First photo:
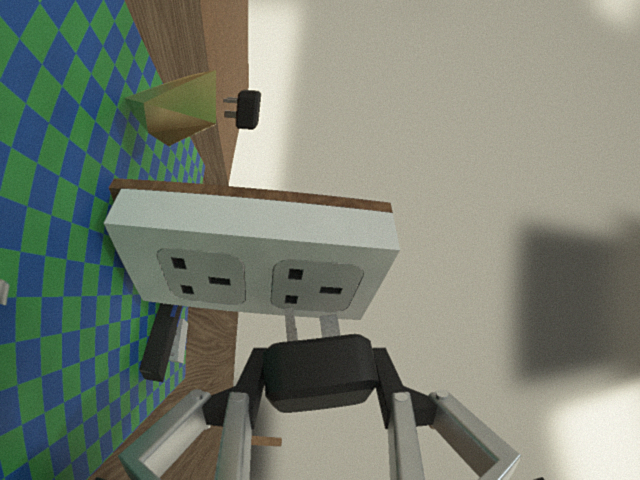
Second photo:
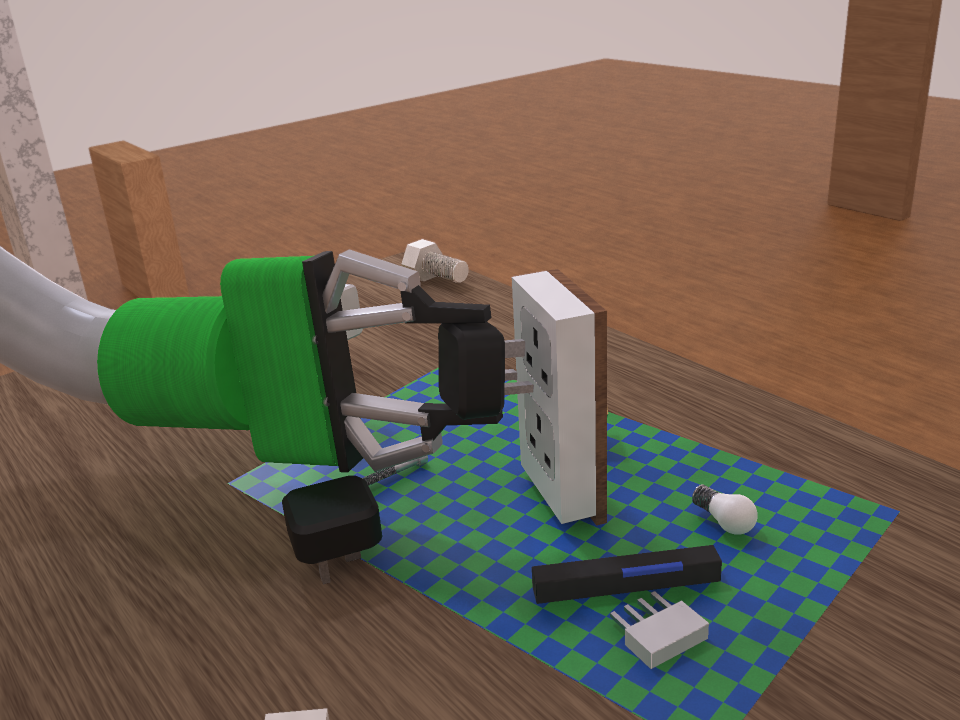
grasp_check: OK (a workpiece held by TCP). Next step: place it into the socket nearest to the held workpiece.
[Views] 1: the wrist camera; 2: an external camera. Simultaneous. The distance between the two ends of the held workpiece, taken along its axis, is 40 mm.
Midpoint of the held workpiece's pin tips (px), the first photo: (311, 318)
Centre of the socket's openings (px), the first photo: (314, 289)
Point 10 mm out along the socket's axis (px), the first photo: (314, 309)
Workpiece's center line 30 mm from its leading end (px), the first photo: (320, 381)
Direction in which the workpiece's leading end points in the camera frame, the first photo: [-0.13, -0.79, 0.60]
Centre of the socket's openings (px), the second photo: (536, 351)
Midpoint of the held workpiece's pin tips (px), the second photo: (523, 362)
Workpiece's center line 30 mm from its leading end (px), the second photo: (466, 367)
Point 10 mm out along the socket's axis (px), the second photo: (517, 354)
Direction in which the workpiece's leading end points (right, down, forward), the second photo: [0.95, -0.08, 0.31]
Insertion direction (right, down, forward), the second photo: [0.95, -0.19, 0.24]
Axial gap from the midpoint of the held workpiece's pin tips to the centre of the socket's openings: 10.0 mm
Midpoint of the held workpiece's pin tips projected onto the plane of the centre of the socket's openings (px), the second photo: (542, 358)
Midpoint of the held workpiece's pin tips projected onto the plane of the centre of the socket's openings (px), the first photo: (311, 299)
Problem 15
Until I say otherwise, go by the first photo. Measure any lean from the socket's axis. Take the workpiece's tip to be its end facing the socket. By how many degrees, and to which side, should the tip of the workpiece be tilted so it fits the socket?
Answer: 7° to the right
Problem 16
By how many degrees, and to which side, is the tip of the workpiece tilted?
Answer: 7° to the left
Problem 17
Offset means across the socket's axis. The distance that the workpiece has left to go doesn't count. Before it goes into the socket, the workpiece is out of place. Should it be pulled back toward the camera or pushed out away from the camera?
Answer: Pulled back
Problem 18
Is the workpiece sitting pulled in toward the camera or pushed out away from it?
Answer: Pushed out away from the camera, 9.1 mm.
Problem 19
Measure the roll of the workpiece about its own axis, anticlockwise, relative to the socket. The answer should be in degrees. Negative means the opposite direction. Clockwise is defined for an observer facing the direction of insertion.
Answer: 9
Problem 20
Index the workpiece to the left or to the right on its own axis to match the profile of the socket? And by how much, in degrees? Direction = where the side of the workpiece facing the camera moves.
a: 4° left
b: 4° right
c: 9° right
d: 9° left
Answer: c
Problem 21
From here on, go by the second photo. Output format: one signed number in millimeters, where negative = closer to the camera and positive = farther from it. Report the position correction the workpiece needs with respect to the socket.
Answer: 8.2
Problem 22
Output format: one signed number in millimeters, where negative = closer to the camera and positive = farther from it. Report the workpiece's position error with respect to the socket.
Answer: -8.2
